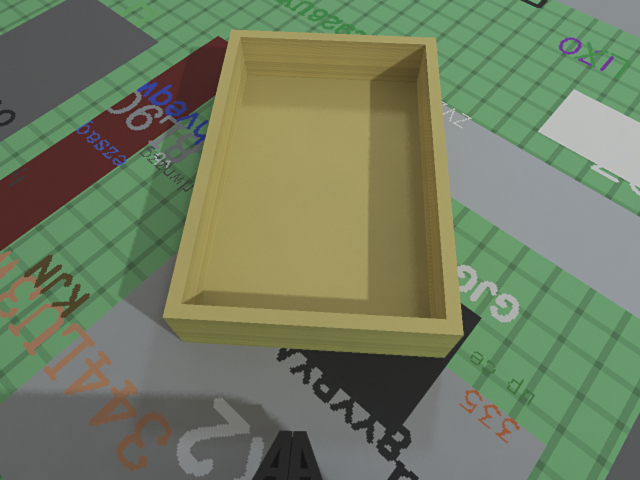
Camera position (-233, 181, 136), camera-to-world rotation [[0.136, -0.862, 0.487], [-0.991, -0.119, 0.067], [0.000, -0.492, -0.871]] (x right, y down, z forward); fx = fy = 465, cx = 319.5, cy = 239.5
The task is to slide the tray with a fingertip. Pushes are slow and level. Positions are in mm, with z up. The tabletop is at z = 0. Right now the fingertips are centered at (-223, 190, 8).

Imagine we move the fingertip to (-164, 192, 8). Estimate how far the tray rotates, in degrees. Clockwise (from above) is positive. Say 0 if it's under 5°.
0

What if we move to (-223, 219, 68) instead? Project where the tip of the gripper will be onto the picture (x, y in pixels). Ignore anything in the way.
(73, 380)

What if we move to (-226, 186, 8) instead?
(307, 464)
